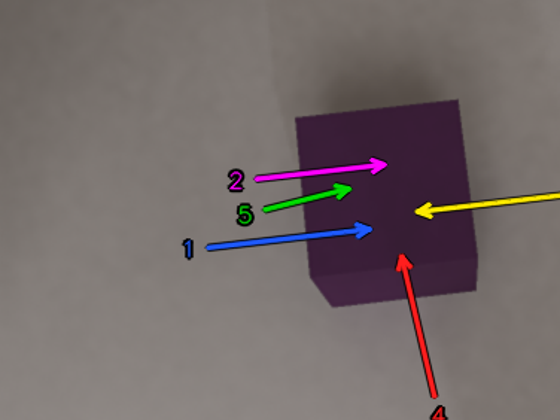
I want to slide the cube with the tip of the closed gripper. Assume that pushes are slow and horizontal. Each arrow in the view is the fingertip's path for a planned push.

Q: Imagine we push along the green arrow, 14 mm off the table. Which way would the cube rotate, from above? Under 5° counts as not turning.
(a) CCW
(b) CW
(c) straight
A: b
